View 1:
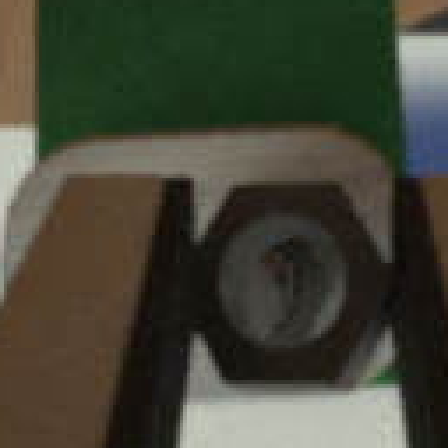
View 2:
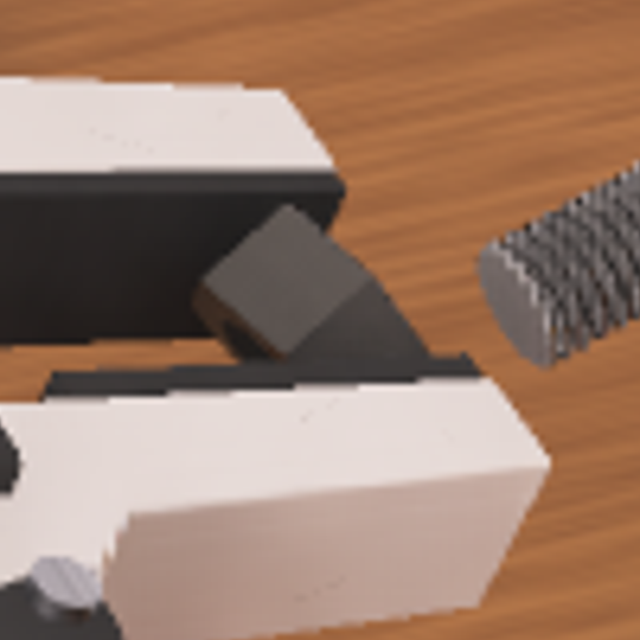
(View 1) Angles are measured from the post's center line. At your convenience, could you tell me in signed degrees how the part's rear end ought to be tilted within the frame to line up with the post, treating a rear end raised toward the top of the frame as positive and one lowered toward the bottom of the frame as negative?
-12°
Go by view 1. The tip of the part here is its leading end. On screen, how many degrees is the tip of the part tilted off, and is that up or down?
12°, down
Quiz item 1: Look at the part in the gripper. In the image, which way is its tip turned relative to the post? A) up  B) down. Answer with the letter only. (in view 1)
B
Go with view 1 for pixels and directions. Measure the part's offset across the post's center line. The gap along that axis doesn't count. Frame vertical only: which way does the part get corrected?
Toward the bottom
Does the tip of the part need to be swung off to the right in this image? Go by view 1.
No.
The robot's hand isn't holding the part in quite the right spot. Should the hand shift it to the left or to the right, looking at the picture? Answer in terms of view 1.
It should shift it to the left.
